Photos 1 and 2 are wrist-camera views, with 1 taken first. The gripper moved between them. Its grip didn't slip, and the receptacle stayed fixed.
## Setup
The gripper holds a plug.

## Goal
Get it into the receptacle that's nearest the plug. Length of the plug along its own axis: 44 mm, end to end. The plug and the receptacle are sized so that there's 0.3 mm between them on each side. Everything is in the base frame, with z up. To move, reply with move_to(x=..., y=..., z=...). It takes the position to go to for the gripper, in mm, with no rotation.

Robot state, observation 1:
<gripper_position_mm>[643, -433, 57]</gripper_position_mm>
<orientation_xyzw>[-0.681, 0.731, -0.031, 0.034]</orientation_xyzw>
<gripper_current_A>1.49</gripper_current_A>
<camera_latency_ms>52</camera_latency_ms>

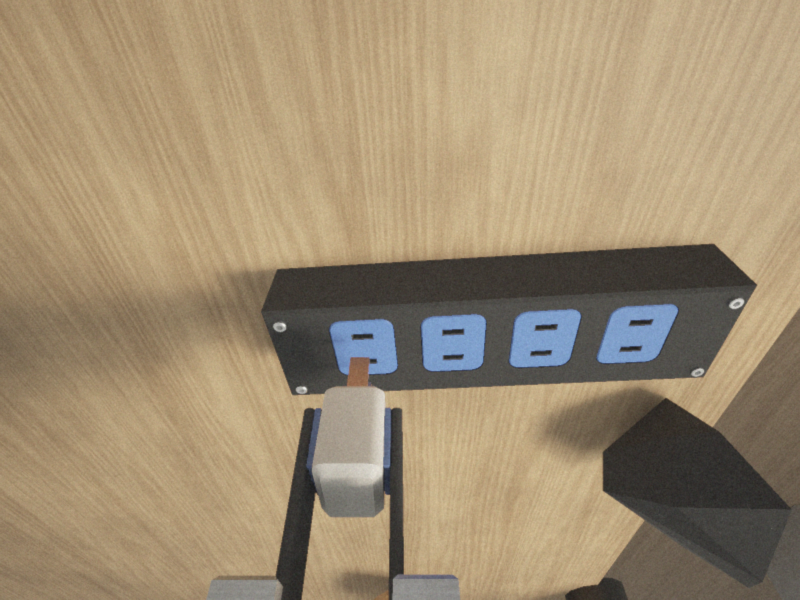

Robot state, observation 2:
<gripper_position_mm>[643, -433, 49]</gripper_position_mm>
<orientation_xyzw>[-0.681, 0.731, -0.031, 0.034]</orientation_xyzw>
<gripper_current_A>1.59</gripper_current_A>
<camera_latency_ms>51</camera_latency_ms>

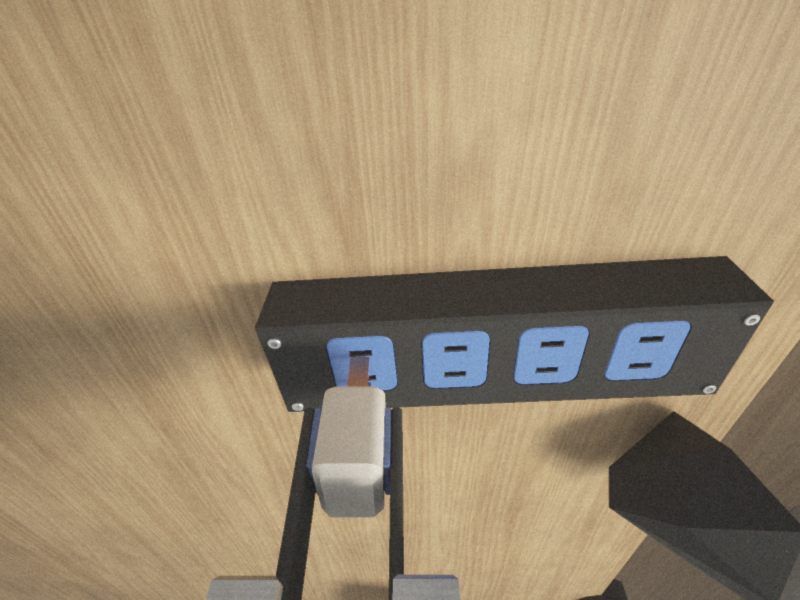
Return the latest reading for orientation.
[-0.681, 0.731, -0.031, 0.034]

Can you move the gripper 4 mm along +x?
move_to(x=647, y=-433, z=49)
